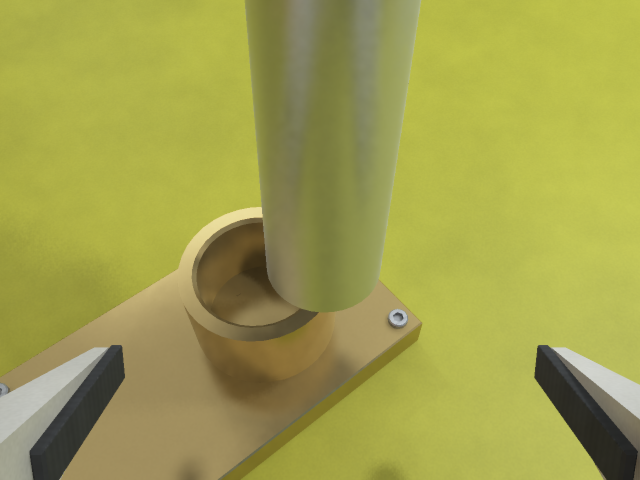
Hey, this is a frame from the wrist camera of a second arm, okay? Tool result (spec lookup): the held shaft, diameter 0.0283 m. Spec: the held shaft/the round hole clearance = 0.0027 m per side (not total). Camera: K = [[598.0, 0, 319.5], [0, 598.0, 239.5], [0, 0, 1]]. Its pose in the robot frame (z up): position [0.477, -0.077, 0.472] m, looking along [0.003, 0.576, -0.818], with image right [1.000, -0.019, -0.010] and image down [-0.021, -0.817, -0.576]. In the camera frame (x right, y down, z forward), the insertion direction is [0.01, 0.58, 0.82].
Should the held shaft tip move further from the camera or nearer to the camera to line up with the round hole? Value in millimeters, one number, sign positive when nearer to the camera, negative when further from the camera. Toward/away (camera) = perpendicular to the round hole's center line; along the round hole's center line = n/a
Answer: -9
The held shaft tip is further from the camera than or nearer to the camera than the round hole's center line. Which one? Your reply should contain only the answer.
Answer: nearer
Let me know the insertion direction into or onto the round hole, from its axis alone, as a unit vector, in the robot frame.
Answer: [0.00, 0.00, -1.00]
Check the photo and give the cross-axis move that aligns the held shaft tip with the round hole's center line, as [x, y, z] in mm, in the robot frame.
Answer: [-18.2, 7.8, 0.0]
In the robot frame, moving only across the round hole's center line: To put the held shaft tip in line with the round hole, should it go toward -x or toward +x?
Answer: -x
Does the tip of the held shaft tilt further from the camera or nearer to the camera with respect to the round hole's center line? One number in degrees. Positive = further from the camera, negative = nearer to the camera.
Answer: -5
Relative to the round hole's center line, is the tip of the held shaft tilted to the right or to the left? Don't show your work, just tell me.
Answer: left
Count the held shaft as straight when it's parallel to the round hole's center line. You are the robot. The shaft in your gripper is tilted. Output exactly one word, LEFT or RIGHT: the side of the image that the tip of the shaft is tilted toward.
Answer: LEFT
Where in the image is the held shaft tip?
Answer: (323, 265)
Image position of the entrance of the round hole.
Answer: (257, 269)
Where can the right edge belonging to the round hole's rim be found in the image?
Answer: (317, 263)
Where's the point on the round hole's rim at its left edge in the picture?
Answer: (195, 275)
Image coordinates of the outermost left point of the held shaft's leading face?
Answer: (267, 269)
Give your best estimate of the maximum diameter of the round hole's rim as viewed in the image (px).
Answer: 123
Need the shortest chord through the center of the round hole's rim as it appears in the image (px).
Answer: 102
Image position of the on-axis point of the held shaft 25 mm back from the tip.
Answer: (326, 193)
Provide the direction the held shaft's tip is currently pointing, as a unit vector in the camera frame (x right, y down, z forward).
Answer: [-0.02, 0.65, 0.76]
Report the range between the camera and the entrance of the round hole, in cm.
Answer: 16.6 cm
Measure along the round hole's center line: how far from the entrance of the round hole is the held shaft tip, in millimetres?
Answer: 13 mm
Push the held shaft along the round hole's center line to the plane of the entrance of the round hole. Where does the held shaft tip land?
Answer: (323, 292)
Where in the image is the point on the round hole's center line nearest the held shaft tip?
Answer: (252, 241)
